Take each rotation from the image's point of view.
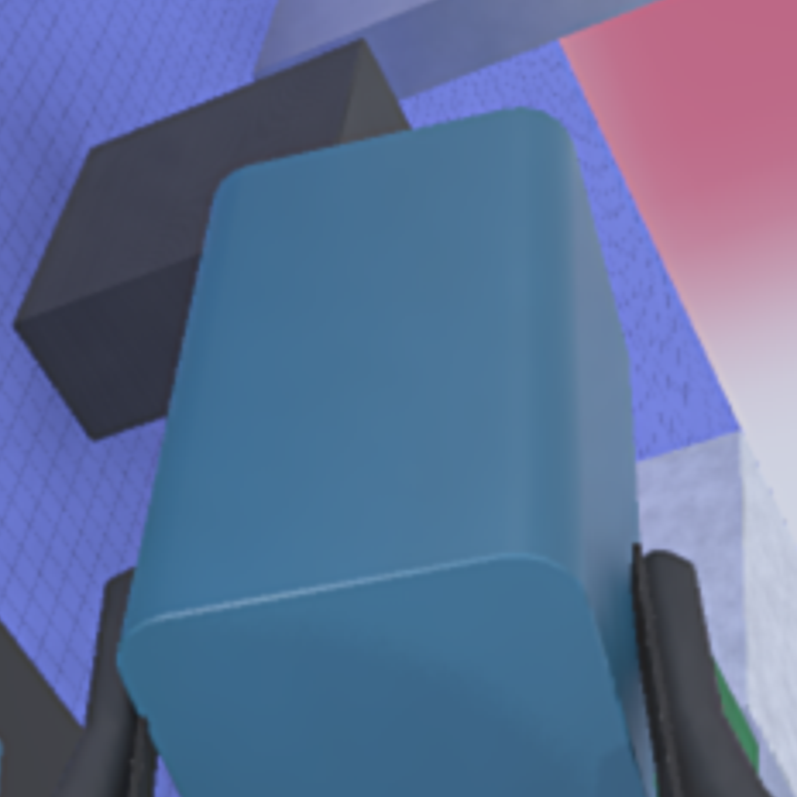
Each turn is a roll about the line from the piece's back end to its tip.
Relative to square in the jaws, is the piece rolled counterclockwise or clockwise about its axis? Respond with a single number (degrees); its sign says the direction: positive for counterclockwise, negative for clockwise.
14.1
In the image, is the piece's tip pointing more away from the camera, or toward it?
away
